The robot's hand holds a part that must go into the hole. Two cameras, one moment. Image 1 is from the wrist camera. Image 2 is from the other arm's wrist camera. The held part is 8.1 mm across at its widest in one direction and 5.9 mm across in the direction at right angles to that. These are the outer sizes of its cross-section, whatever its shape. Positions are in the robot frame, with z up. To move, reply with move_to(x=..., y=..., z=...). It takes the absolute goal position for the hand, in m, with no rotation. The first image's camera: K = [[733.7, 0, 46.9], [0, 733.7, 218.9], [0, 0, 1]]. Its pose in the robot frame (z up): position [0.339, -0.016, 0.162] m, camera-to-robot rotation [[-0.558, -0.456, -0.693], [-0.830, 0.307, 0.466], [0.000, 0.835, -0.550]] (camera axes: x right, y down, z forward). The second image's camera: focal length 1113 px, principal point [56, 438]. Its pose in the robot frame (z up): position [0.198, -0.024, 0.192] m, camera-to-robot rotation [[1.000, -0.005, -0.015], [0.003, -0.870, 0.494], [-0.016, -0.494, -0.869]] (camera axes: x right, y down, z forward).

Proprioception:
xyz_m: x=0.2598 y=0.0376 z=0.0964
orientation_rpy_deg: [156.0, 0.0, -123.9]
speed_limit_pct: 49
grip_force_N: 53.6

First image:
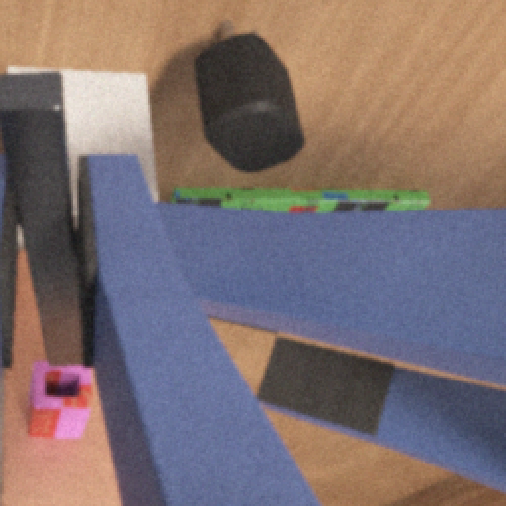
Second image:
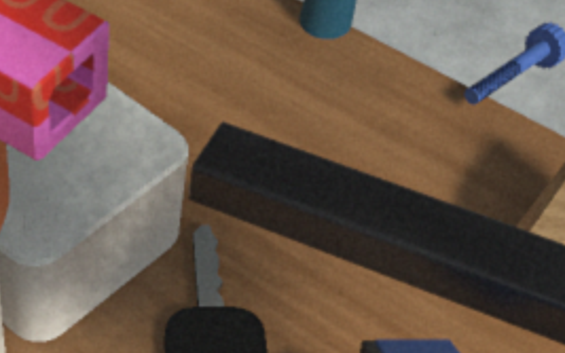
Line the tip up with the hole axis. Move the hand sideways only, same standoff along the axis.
move_to(x=0.2594, y=0.0371, z=0.0964)
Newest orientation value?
[156.0, 0.0, -123.9]
